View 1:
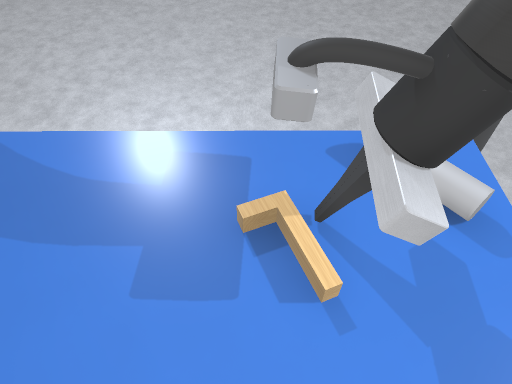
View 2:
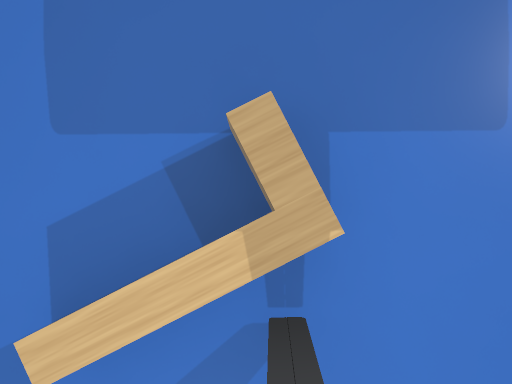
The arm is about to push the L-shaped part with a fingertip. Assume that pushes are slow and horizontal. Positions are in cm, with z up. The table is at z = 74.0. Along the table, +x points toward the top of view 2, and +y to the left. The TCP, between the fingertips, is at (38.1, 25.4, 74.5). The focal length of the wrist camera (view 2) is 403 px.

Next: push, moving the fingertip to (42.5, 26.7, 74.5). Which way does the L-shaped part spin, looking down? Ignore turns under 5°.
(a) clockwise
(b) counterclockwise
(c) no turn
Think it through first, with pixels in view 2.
The push goes from (286, 322) to (247, 196).
In view 2, it goes mostly up.
The center of mass is at (207, 250).
The push's line passes right of the center of mass.
Pushing up, right of the center of mass, turns it counterclockwise.
Answer: b
